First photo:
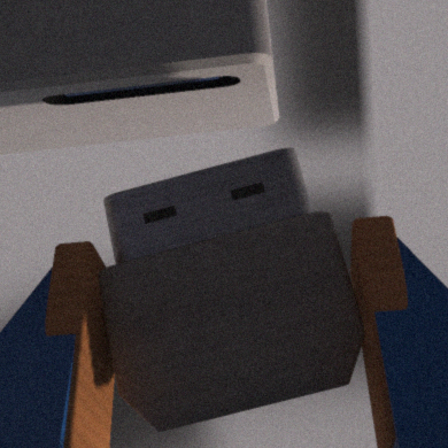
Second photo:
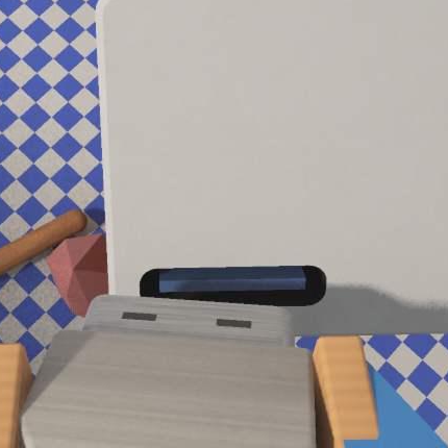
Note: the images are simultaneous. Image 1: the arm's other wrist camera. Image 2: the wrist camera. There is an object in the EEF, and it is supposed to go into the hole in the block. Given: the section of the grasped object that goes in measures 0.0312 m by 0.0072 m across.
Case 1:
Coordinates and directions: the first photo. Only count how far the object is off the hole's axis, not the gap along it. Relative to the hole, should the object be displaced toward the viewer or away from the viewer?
Toward the viewer
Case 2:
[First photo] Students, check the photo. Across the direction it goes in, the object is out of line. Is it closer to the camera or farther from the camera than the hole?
Farther
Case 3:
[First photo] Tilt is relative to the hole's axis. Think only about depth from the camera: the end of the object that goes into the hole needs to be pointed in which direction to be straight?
Toward the camera
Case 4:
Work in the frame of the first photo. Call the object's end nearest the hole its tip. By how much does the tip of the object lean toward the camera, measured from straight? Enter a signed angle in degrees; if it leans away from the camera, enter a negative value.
-7°
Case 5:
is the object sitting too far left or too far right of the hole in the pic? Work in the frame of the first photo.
too far right
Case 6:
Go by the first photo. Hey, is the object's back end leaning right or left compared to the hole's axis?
Right
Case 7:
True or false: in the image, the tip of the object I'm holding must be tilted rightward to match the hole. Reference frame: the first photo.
True
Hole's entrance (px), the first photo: [141, 91]
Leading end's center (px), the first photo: [199, 175]
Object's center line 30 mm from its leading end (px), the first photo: [246, 372]
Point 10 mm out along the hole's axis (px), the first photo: [145, 153]
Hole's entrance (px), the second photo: [232, 287]
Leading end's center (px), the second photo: [190, 318]
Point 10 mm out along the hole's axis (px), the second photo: [238, 317]
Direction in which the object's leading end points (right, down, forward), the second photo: [0.15, -0.47, 0.87]
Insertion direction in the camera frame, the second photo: [-0.01, -0.38, 0.93]
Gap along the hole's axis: 14 mm
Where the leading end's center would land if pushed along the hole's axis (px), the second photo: [186, 275]
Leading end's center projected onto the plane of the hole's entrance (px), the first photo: [191, 88]
